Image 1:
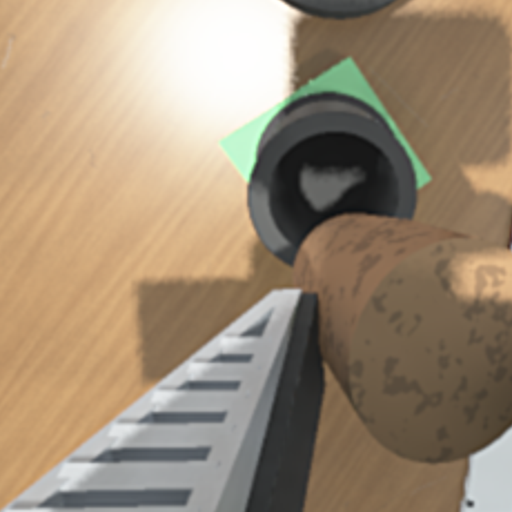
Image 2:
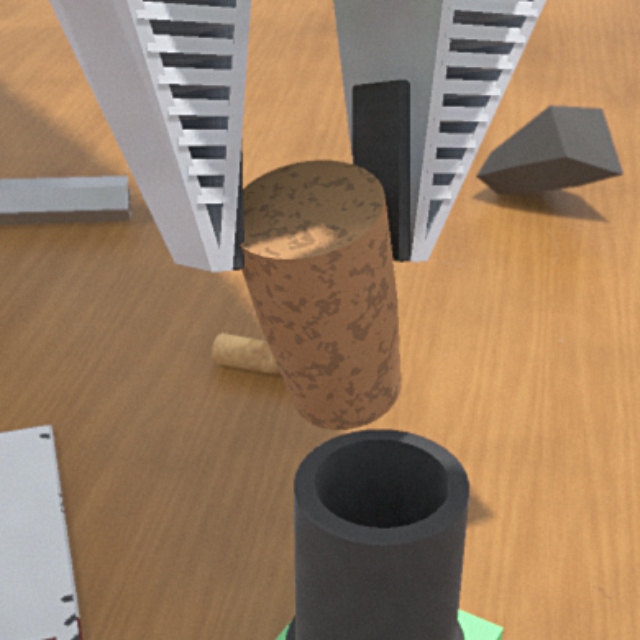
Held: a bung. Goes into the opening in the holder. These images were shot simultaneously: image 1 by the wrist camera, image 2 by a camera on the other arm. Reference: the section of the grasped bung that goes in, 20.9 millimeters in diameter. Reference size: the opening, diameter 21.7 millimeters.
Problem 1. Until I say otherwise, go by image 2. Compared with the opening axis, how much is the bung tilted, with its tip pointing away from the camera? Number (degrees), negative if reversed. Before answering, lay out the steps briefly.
If it were straight, the bung would be seen about 54° from end-on
It's seen about 45° from end-on
Its rear end leans 54 - 45 = 9° nearer to the camera, so its tip points further from the camera
Answer: +9
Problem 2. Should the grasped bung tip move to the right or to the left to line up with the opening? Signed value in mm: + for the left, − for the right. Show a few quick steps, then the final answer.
Tip at [347, 389], opening at [382, 481]
Gap along the axis ≈ 12.8 mm
Pushed straight in, it lands at [346, 451]
Its miss has a component of 36.8 px to the left
Scale that way ≈ 6.15 px/mm
Offset = 36.8 / 6.15 = 6.0 mm
Answer: -6.0
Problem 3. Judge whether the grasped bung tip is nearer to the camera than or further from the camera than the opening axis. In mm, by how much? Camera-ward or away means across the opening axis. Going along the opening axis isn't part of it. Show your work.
Tip at [347, 389], opening at [382, 481]
Gap along the axis ≈ 12.8 mm
Pushed straight in, it lands at [346, 451]
Its miss has a component of 29.4 px further from the camera
Scale that way ≈ 3.96 px/mm
Offset = 29.4 / 3.96 = 7.4 mm
Answer: further, 7.4 mm
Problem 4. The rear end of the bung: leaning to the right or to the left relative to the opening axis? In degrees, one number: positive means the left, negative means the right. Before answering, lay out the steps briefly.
Tip at [347, 389]
30 mm back along its center line: [313, 243]
If it were straight, that would be at [350, 222]
The difference has a component of 34.7 px to the left
At about 6.98 px/mm, that's 34.7 / 6.98 = 5.0 mm
Its rear end leans asin(5.0 / 30) = 10° that way, so its tip points to the right
Answer: +10
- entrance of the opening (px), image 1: [335, 195]
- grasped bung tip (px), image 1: [351, 271]
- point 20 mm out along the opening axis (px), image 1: [340, 222]
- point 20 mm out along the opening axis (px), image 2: [386, 380]
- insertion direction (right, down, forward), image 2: [-0.05, 0.84, 0.54]
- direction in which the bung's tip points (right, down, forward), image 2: [0.11, 0.72, 0.68]
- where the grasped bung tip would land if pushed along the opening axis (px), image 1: [346, 248]
